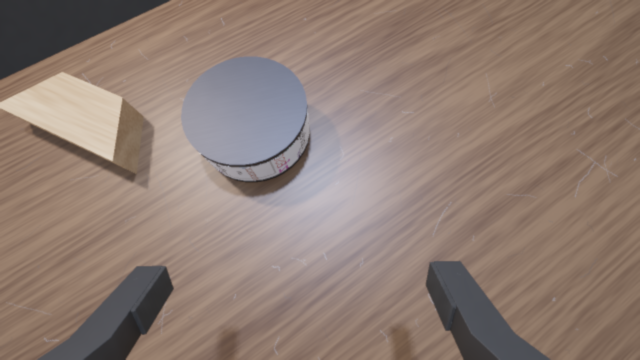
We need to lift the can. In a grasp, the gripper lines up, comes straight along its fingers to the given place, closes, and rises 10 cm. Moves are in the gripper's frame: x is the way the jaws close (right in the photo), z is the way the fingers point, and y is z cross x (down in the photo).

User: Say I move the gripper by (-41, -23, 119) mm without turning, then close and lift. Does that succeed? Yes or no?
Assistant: Yes
